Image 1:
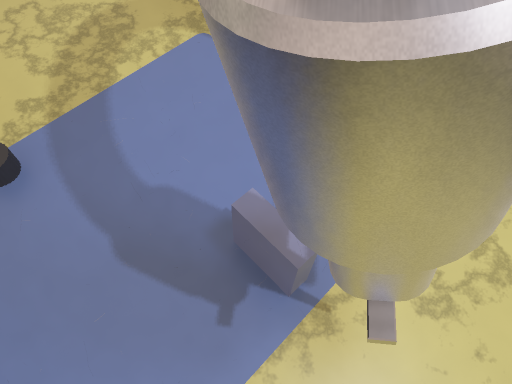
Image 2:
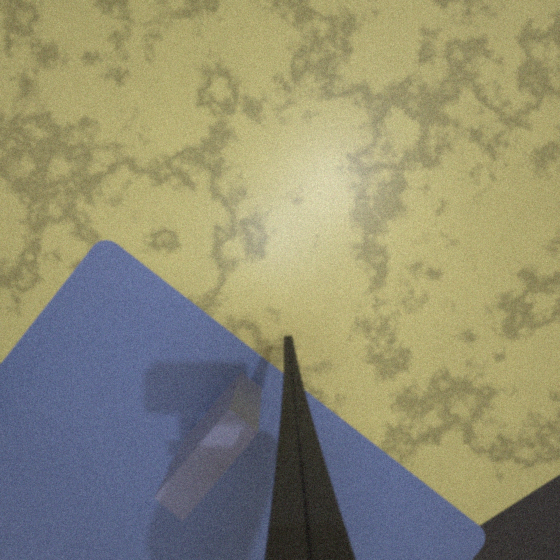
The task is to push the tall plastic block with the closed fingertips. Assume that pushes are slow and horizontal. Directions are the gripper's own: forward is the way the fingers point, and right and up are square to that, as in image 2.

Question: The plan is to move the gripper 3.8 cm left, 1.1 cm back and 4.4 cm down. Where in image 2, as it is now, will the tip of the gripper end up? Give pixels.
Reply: (219, 414)

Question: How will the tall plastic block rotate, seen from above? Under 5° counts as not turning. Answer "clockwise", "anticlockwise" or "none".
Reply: anticlockwise
